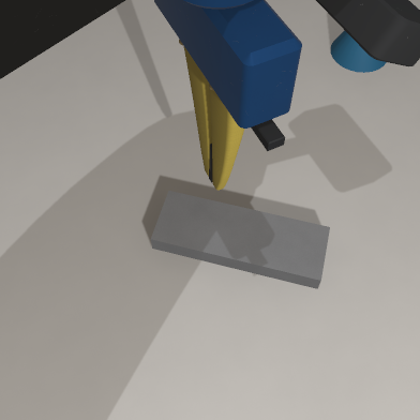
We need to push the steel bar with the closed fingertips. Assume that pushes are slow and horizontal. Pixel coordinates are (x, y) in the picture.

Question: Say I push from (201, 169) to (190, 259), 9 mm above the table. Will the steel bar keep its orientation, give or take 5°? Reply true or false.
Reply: false
